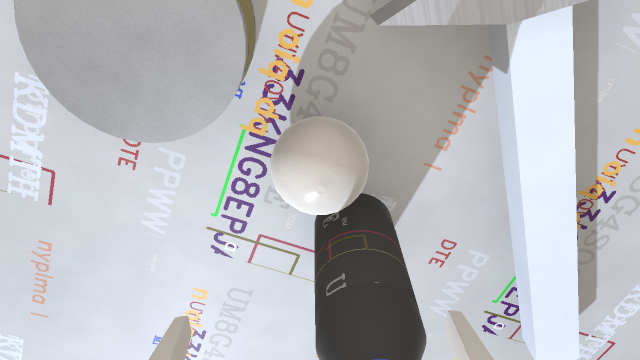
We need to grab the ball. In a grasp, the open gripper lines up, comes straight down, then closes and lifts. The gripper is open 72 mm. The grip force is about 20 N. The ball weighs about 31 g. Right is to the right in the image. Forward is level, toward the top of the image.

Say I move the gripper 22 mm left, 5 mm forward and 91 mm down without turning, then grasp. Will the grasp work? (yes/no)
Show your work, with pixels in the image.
Open fingertips: (190, 165) and (347, 162)
Their height above the table: 26 mm
Way in: a finger hits the ball at (350, 181).
Answer: no

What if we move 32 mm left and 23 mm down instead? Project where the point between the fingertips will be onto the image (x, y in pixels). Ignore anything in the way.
(220, 268)

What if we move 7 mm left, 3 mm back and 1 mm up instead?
(293, 333)
